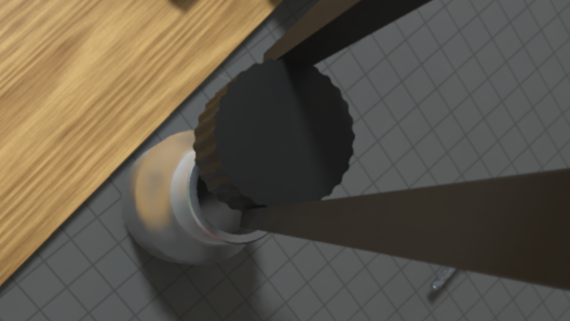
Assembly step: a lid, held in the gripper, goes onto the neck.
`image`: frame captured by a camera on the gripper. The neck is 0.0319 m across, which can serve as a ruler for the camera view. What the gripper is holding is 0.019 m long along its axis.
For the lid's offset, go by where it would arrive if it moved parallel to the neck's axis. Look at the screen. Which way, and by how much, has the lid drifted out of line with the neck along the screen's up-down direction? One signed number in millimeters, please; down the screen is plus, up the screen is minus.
-9.8 mm
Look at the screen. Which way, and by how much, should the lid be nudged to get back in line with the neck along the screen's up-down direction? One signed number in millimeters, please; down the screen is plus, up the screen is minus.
+9.8 mm
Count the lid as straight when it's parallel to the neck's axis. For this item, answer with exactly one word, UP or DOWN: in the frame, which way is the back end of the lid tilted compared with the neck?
UP
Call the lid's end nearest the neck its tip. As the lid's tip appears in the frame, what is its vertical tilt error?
Tip tilted down
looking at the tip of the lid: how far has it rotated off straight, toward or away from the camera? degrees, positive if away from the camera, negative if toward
+2°
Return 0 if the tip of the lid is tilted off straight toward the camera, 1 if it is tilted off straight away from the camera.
1
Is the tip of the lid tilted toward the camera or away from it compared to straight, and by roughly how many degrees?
Away from the camera, 2°
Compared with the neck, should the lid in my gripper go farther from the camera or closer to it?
It should go closer to the camera.
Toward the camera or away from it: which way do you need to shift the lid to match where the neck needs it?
Toward
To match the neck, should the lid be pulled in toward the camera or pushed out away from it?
Pulled in
